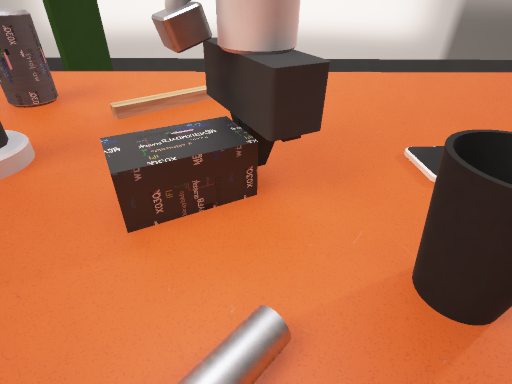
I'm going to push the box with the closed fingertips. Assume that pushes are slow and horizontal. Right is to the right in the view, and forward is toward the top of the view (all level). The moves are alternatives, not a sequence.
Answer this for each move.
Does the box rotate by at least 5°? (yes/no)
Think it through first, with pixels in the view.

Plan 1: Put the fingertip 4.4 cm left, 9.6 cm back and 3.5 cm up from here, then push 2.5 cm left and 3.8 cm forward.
Center of mass: (182, 167)
Path: (189, 187) to (166, 160)
Looking along the push, its line passes 1.6 cm left of the center of mass.
Pushing on the left turns it clockwise.
Answer: yes

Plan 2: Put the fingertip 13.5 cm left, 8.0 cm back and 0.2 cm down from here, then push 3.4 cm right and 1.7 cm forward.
Center of mass: (182, 167)
Path: (82, 214) to (133, 202)
Looking along the push, its line passes 0.4 cm right of the center of mass.
That leaves almost no lever to turn it.
Answer: no

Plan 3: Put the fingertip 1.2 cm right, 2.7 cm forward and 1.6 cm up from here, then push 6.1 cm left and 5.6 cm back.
Center of mass: (182, 167)
Path: (266, 137) to (199, 163)
The line of the push goes through the center of mass.
That leaves almost no lever to turn it.
Answer: no

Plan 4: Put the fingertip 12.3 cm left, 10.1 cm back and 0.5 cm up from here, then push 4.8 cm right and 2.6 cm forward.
Center of mass: (182, 167)
Path: (82, 224) to (159, 203)
Looking along the push, its line passes 2.5 cm right of the center of mass.
Pushing on the right turns it counterclockwise.
Answer: yes

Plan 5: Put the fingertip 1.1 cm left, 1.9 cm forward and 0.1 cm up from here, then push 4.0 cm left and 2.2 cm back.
Center of mass: (182, 167)
Path: (244, 154) to (202, 163)
Looking along the push, its line passes 2.7 cm right of the center of mass.
Pushing on the right turns it counterclockwise.
Answer: yes

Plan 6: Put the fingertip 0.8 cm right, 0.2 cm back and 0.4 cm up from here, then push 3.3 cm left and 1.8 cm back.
Center of mass: (182, 167)
Path: (263, 161) to (229, 170)
Looking along the push, its line passes 0.1 cm left of the center of mass.
That leaves almost no lever to turn it.
Answer: no

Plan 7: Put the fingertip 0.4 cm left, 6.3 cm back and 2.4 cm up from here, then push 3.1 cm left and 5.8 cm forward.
Center of mass: (182, 167)
Path: (250, 176) to (218, 144)
Looking along the push, its line passes 4.0 cm right of the center of mass.
Pushing on the right turns it counterclockwise.
Answer: yes

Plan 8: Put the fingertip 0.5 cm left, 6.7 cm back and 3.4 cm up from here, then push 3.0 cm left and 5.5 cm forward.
Center of mass: (182, 167)
Path: (249, 168) to (217, 137)
Looking along the push, its line passes 3.7 cm right of the center of mass.
Pushing on the right turns it counterclockwise.
Answer: yes
